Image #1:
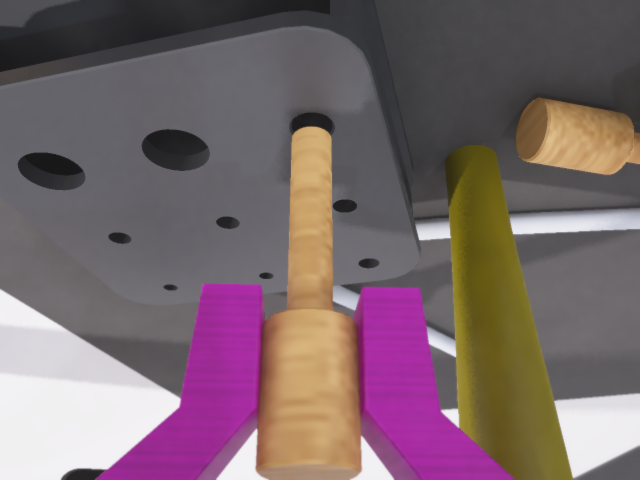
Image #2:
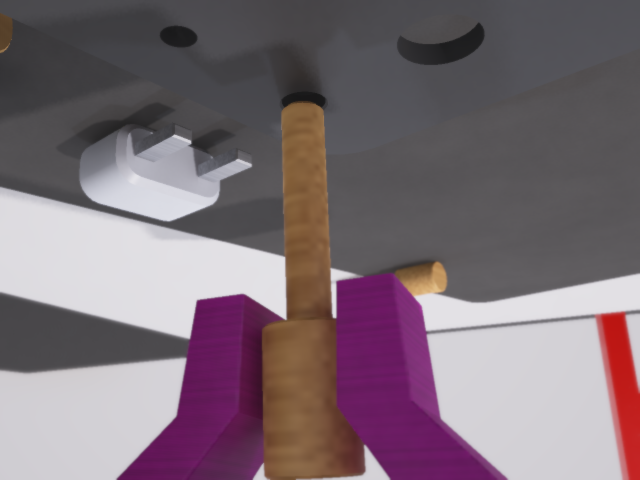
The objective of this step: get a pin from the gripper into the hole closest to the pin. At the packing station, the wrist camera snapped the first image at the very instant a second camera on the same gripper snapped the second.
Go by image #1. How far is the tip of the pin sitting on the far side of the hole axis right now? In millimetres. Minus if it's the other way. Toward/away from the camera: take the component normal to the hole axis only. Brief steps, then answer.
Image #1: tip at [311, 136], hole at [311, 127]
Image #2: tip at [302, 108], hole at [303, 104]
Let g be the gap along the axis, d the offset away from image #1's camera, and s the offset to the right in image #1
s ≈ -0.1 mm
In image #1 it looks 1.6 mm out along the axis: 0.77 g + 0.64 d = 1.6
In image #2 it looks 0.9 mm out along the axis: 0.87 g - 0.44 d + 0.2 s = 0.9
Solving: g = 1.4 mm, d = 0.8 mm
Final answer: 0.8
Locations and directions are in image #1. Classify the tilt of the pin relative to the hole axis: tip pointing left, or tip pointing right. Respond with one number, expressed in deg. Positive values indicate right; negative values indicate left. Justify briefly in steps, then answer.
Tip at [311, 136]
50 mm back along its center line: [309, 384]
If it were straight, that would be at [309, 384]
The difference has a component of 0.0 px right
At about 6.35 px/mm, that's 0.0 / 6.35 = 0.0 mm
Its tail end leans asin(0.0 / 50) = 0° that way
Final answer: 0
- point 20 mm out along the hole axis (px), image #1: [311, 213]
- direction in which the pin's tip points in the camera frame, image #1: [0.00, -0.86, 0.51]
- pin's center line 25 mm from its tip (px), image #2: [306, 239]
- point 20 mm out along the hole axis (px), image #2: [307, 205]
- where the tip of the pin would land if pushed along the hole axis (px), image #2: [302, 102]
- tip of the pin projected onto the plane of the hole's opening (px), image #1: [311, 130]
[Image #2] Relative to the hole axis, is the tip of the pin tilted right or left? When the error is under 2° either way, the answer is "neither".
neither
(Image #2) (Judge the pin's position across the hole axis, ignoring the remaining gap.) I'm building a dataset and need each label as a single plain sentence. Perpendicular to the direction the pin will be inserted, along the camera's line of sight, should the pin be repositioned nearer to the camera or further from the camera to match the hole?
It should be repositioned further from the camera.
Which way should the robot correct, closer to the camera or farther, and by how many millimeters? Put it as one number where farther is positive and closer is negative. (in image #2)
+0.8 mm
